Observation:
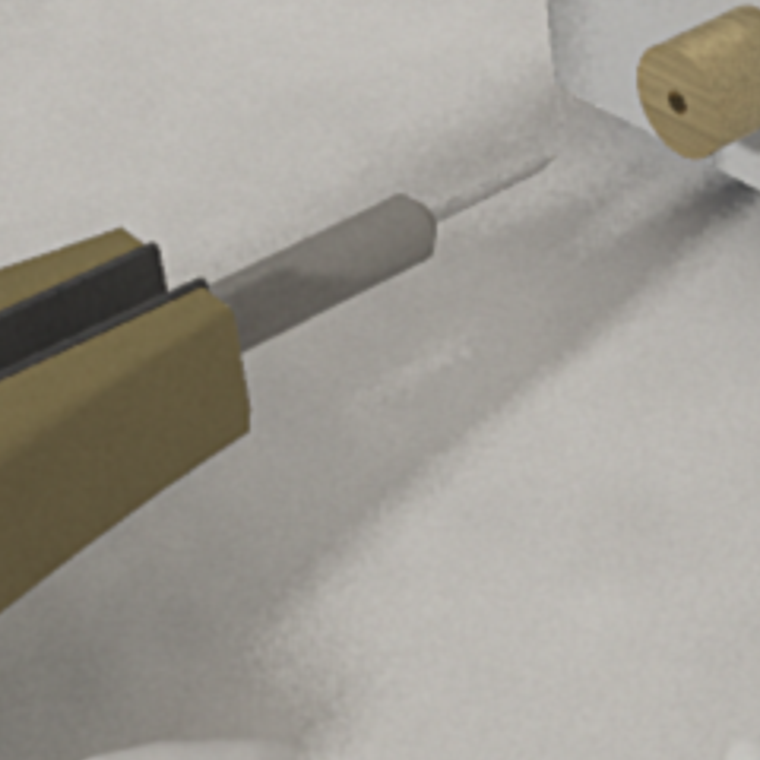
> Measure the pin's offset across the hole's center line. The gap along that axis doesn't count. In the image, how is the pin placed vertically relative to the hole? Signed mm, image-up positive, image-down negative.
+0.6 mm
